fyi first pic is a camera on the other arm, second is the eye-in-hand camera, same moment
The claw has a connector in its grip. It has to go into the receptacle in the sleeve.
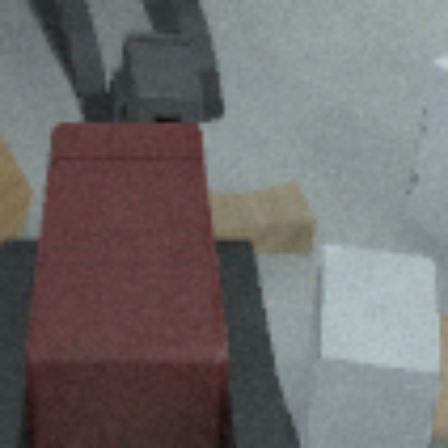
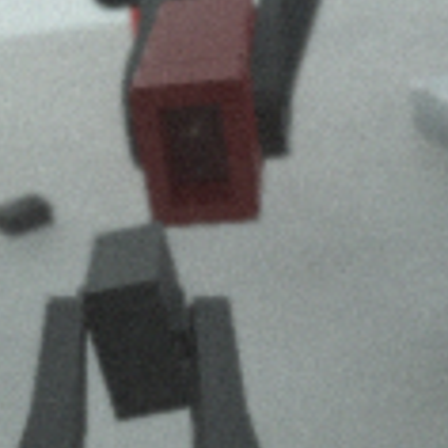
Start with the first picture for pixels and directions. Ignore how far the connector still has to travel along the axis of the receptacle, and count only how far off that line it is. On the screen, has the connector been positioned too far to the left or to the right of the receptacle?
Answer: It has been positioned too far to the right.
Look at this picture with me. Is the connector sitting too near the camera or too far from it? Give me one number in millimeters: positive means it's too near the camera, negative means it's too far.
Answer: -4.8 mm
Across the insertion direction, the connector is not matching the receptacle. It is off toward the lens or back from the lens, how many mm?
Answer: Back from the lens, 4.8 mm.
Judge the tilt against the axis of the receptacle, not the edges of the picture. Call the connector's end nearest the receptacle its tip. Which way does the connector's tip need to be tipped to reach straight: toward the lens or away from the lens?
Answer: Toward the lens, by 4°.
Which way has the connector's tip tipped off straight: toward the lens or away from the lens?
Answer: Away from the lens, by 4°.
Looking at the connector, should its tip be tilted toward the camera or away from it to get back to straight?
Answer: toward
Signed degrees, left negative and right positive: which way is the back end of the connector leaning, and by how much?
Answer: -5°
